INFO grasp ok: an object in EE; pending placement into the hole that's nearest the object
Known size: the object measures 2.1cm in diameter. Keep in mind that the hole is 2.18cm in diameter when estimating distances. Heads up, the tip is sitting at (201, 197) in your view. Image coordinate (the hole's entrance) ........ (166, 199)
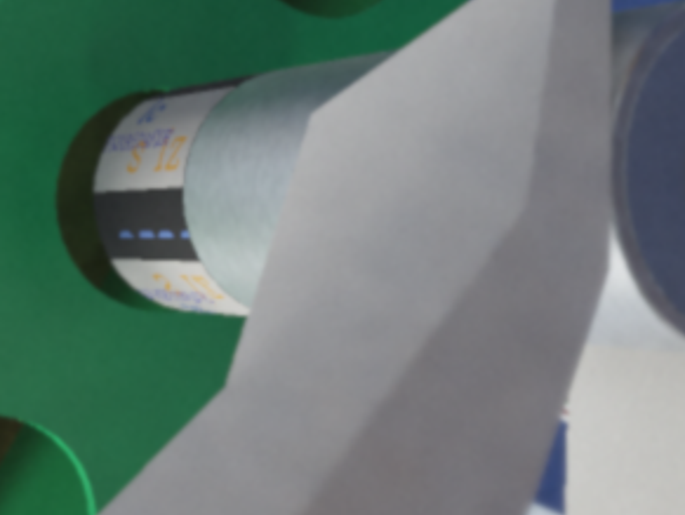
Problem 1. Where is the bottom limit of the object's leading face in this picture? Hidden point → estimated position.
(205, 310)
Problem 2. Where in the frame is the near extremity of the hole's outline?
(55, 204)
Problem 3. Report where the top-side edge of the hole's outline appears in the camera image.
(162, 88)
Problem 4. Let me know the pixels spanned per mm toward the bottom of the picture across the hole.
10.3
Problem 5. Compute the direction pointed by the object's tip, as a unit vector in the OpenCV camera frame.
[-0.64, 0.05, 0.76]
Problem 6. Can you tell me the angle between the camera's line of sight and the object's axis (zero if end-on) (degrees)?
26°
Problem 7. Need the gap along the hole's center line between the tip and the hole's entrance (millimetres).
8 mm
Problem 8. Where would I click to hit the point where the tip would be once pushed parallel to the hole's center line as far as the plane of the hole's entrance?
(165, 199)
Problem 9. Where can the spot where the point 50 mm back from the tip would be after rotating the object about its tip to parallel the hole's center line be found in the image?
(533, 183)
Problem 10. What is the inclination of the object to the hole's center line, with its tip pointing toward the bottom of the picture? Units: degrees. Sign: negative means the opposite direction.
0
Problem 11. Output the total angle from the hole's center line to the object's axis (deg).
0°
